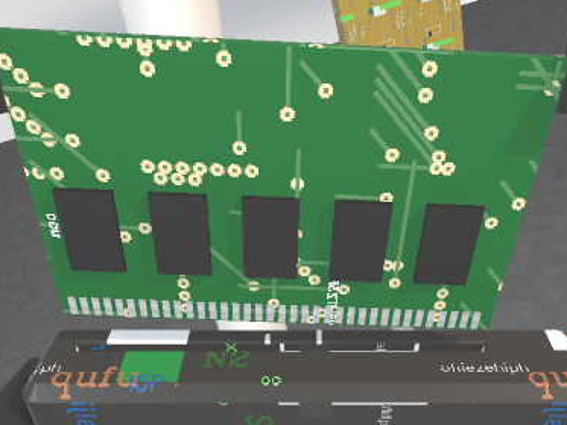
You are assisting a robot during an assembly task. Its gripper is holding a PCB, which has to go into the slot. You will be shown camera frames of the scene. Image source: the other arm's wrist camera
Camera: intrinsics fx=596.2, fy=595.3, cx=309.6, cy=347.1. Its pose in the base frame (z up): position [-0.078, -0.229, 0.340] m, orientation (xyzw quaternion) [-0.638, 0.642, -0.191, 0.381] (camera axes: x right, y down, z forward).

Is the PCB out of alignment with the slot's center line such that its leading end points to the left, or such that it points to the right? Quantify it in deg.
Left, 2.6°
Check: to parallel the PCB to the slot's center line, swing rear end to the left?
Yes
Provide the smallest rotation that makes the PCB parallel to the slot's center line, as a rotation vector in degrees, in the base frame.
[-3, 0, 0]
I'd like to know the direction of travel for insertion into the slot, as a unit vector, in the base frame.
[-0.05, 0.24, -0.97]
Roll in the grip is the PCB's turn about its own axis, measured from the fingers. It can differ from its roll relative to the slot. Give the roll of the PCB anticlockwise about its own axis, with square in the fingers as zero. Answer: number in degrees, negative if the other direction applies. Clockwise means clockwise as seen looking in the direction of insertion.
0.0
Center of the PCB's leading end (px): (278, 320)
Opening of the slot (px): (280, 346)
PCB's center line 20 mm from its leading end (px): (280, 218)
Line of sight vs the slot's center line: 50.4°
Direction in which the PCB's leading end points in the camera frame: [-0.05, 0.77, 0.64]
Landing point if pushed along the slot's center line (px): (279, 346)
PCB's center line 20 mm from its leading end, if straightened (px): (274, 218)
